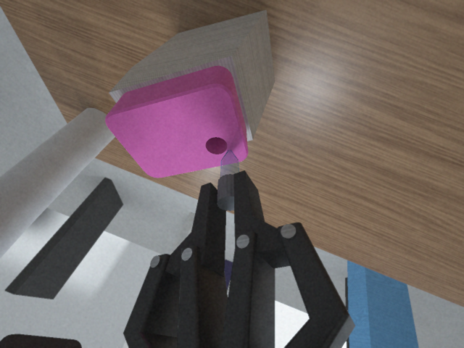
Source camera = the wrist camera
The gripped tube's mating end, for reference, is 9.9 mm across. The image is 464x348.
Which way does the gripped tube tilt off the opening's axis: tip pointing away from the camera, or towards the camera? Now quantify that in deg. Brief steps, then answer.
If it were straight, the gripped tube would be seen about 40° from end-on
It's seen about 42° from end-on
Its back end leans 42 - 40 = 2° away from the camera, so its tip points towards the camera
Answer: Towards, 2°
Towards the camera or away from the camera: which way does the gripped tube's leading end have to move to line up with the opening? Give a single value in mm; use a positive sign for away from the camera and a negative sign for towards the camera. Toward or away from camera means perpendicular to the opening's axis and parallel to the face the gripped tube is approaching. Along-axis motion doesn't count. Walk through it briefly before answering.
Tip at (229, 151), opening at (216, 146)
Gap along the axis ≈ 0.2 mm
Pushed straight in, it lands at (229, 151)
Its miss has a component of 4.3 px away from the camera
Scale that way ≈ 1.34 px/mm
Offset = 4.3 / 1.34 = 3.2 mm
Answer: -3.2
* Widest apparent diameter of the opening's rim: 22 px
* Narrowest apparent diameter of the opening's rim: 17 px
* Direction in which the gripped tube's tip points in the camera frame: [-0.01, -0.75, 0.67]
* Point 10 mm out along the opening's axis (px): (215, 157)
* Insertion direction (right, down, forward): [0.00, -0.73, 0.69]
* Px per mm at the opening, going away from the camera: 1.4
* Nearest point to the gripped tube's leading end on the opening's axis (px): (216, 146)
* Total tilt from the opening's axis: 2°
